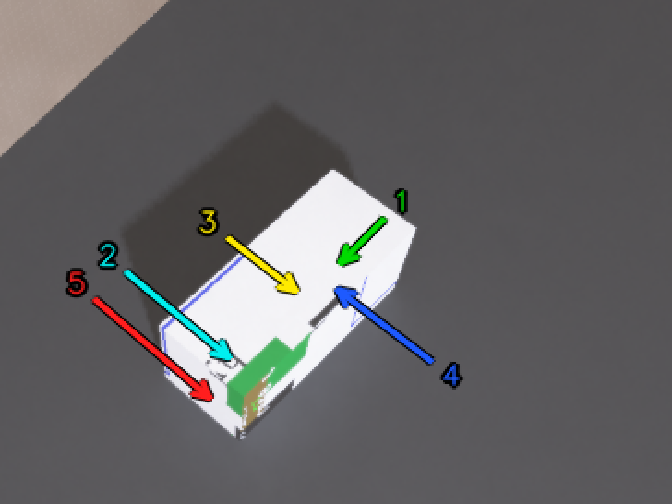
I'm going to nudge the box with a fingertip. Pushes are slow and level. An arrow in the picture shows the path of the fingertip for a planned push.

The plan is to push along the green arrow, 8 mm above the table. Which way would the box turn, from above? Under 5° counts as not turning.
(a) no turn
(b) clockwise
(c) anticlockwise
a
